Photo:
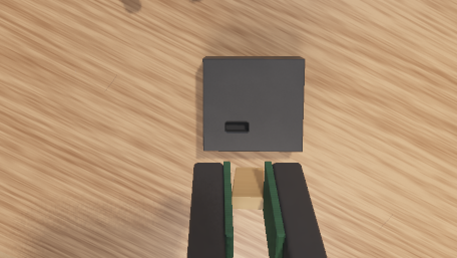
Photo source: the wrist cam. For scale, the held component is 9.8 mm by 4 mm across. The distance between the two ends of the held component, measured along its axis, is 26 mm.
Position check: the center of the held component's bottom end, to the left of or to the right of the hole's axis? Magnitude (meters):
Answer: 0.0045 m right
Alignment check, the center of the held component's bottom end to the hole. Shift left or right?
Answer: Left
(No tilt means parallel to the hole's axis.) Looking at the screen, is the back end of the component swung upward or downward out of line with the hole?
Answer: downward
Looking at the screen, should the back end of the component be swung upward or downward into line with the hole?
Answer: upward
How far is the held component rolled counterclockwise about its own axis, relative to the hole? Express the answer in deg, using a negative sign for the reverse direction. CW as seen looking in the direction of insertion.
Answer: 0.0
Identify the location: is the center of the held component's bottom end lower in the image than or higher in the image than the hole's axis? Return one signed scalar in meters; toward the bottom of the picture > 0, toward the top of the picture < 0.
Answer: 0.0044
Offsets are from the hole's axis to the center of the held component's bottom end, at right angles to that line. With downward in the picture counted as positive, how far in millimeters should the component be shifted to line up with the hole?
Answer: -4.4 mm
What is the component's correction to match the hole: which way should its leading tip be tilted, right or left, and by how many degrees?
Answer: Left, 2.9 degrees
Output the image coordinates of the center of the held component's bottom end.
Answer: (249, 172)
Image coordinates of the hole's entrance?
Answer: (237, 127)
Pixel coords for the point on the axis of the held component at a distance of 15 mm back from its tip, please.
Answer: (248, 188)
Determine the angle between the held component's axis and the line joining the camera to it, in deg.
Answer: 20.1
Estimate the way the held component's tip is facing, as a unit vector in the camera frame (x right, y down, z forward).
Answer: [0.09, -0.26, 0.96]
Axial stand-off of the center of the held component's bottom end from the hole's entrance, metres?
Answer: Hard to tell from nearly end-on: about 0.0530 to 0.0780 m. A look from the side would settle it.
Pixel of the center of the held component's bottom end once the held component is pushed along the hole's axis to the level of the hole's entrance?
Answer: (246, 136)
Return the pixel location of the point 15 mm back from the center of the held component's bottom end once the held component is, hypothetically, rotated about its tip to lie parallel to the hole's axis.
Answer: (250, 185)
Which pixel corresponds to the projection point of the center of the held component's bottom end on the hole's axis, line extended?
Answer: (236, 160)
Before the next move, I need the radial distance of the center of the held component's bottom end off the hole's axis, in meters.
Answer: 0.0063
